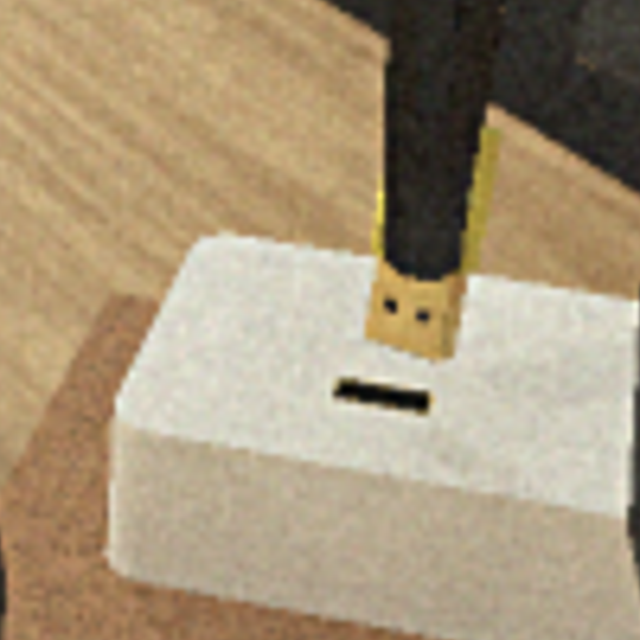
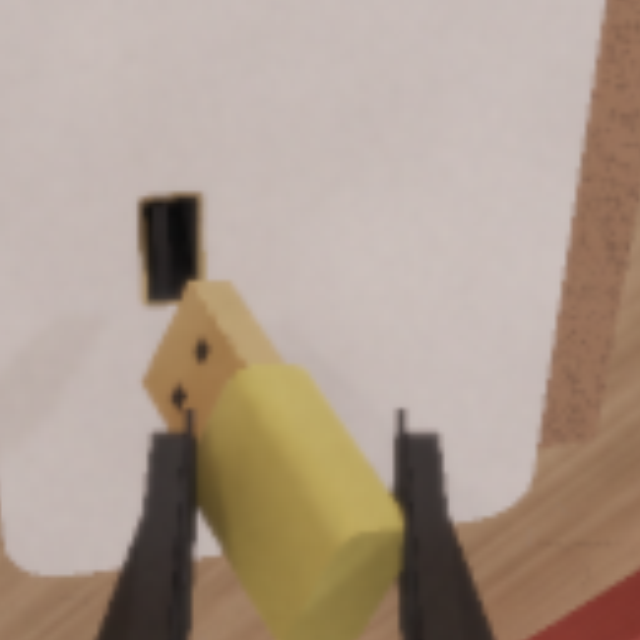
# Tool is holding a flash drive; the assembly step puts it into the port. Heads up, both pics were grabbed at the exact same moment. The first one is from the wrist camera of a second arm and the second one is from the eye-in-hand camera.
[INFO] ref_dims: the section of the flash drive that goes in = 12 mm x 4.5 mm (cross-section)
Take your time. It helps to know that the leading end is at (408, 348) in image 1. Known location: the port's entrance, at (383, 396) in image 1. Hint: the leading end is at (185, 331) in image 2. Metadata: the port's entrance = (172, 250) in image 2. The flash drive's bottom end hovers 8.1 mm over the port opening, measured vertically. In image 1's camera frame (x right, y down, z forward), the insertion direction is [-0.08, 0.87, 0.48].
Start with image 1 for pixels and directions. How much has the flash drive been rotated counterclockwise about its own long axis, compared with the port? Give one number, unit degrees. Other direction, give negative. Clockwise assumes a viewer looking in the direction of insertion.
-25
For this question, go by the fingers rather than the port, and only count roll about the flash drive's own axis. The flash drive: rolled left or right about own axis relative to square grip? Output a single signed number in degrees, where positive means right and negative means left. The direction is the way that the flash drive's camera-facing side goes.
-26
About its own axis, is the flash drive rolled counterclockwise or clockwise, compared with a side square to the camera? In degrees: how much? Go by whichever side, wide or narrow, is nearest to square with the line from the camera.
Unclear from this view: somewhere between 55° clockwise and 23° clockwise. I'd look again from closer, or from another side.
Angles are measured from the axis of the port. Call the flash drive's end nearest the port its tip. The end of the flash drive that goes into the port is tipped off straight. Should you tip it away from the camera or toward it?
away
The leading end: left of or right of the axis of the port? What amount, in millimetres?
right, 2.5 mm
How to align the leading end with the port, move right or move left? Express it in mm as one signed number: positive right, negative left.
-2.5
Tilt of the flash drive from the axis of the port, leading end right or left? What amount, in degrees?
left, 3°
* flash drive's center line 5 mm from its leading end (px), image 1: (414, 313)
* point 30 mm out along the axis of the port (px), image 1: (407, 200)
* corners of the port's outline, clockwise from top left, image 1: (341, 379), (430, 394), (426, 413), (335, 397)
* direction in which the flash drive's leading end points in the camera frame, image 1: [-0.15, 0.96, 0.23]
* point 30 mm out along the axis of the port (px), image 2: (223, 500)
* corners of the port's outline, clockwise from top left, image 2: (143, 201), (198, 195), (200, 297), (147, 303)
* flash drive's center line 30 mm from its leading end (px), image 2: (341, 582)
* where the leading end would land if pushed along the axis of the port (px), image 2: (172, 271)
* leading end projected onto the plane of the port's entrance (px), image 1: (401, 399)
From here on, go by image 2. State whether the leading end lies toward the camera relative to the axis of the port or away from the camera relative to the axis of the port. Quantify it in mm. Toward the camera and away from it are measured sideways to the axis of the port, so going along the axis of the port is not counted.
away, 2.5 mm
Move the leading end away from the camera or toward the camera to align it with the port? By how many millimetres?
toward, 2.5 mm
